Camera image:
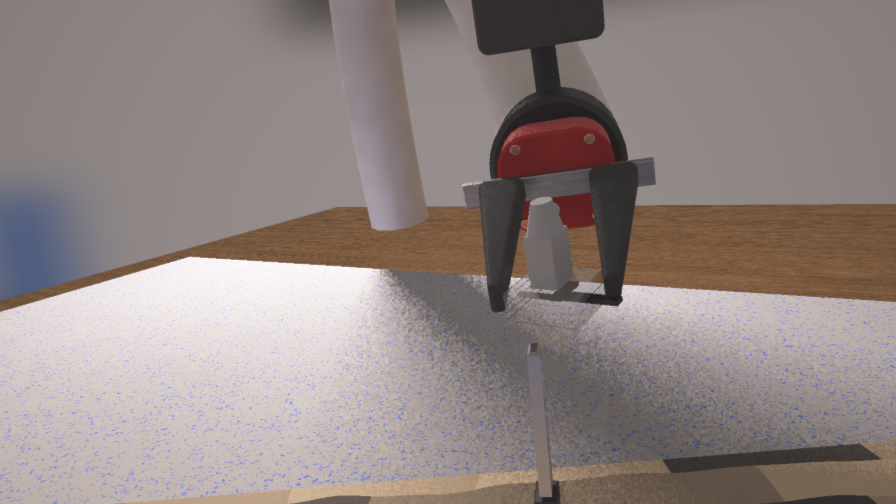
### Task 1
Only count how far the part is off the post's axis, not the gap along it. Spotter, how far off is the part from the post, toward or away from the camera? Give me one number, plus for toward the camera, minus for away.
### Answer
-2.1 mm

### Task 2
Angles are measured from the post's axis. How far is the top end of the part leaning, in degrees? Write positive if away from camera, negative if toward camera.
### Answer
-6.6°

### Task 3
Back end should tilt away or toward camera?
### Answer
away

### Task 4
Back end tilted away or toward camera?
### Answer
toward

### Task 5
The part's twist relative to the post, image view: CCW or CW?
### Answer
CW

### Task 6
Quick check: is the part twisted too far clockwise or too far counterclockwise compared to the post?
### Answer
clockwise

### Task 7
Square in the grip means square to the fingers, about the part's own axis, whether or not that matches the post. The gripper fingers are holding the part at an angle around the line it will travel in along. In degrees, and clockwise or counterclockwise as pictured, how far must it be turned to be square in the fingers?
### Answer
25.7 degrees, counterclockwise

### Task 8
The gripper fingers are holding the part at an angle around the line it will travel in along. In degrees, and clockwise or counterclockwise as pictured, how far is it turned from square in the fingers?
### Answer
25.7 degrees, clockwise

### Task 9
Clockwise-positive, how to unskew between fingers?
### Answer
-25.7°

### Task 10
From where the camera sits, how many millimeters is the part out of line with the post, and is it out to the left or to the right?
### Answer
8.4 mm, to the right

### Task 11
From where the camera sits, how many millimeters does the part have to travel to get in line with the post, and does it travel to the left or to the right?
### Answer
8.4 mm, to the left

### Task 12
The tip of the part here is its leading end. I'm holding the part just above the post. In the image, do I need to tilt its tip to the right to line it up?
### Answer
No

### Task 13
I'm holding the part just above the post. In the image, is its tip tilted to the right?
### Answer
Yes
